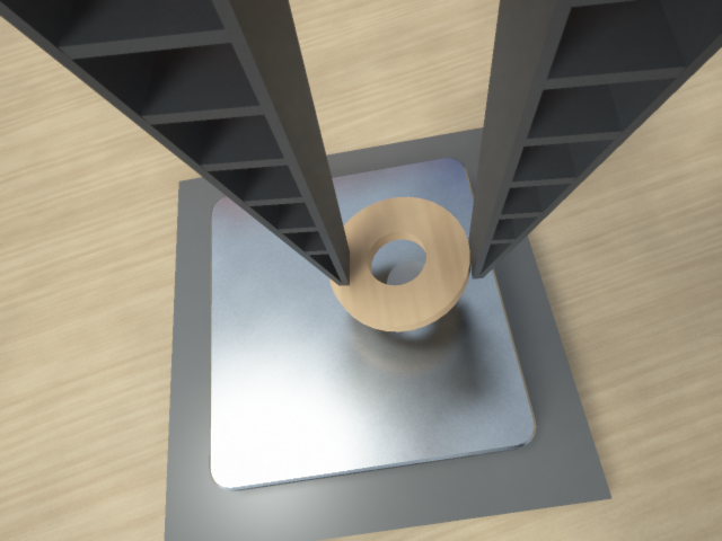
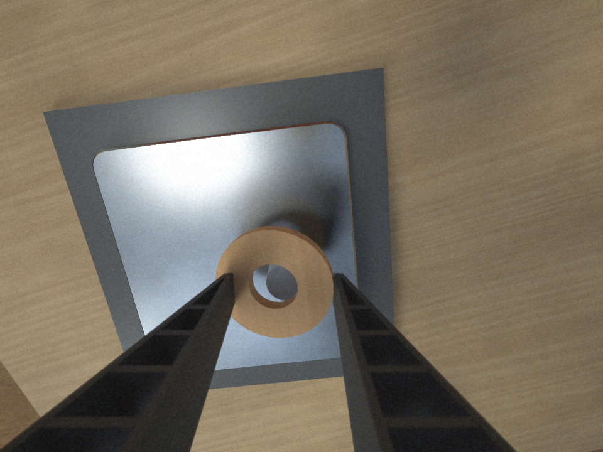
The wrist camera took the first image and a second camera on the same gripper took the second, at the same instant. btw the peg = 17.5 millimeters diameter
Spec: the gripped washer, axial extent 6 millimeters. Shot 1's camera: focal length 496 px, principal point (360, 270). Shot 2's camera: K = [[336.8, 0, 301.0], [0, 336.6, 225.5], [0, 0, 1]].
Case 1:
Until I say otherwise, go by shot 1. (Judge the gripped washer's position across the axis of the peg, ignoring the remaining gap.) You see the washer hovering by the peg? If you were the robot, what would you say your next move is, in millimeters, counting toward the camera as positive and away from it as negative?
+4.4 mm
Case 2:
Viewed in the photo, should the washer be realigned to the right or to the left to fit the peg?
Right
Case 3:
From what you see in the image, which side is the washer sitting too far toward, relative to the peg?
The left
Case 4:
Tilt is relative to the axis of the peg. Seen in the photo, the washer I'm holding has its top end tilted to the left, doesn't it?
Yes
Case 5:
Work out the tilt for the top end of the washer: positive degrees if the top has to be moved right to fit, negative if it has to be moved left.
+7.7°
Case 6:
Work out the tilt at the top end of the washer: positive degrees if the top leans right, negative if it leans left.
-7.7°
